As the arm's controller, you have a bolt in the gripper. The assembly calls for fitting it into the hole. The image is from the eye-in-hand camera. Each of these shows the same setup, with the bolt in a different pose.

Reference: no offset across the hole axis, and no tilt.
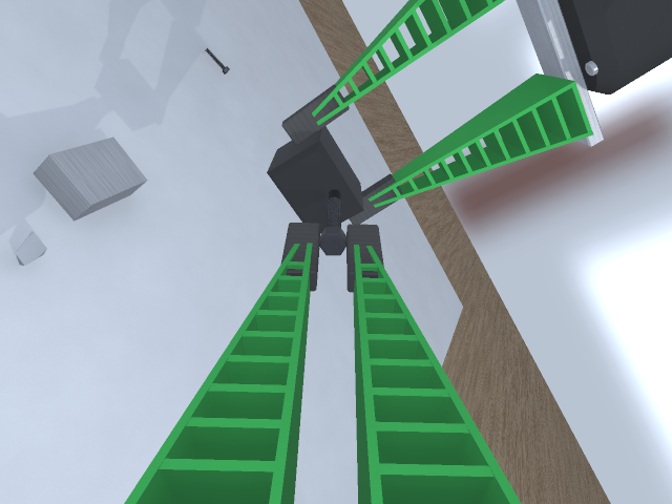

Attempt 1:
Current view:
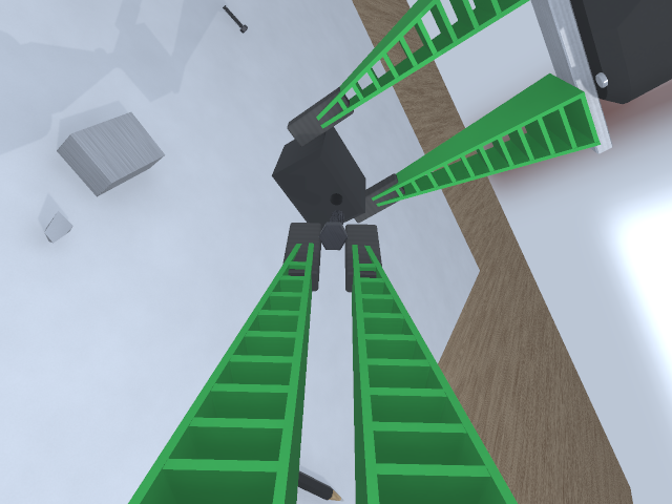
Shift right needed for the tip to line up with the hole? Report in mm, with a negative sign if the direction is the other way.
-1.3
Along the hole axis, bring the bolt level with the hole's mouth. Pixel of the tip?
[339, 200]
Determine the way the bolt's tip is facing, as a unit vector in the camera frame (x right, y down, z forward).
[0.05, -0.29, 0.96]
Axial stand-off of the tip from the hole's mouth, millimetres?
11.6 mm

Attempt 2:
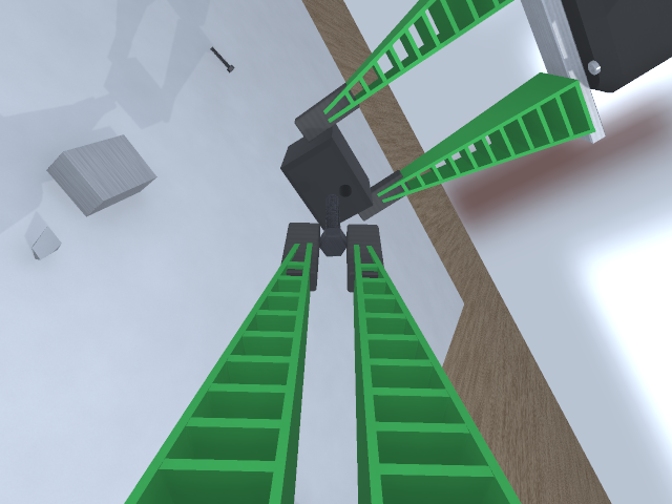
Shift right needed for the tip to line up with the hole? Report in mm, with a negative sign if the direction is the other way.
4.9
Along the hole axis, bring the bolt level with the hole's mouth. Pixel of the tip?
[333, 186]
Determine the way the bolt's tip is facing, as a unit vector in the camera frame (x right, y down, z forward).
[-0.01, -0.55, 0.83]
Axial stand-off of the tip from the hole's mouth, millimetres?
13.0 mm

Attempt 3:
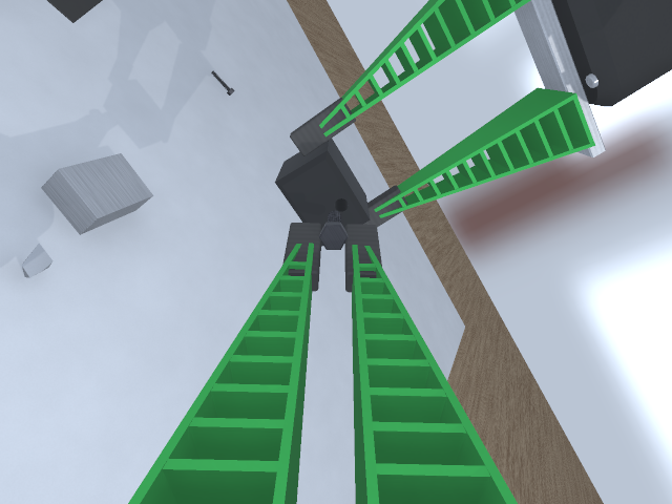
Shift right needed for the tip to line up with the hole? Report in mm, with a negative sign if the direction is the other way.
2.6
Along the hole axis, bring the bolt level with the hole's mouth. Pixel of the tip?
[334, 209]
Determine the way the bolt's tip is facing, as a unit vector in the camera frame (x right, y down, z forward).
[0.01, -0.28, 0.96]
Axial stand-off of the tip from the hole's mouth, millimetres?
7.0 mm
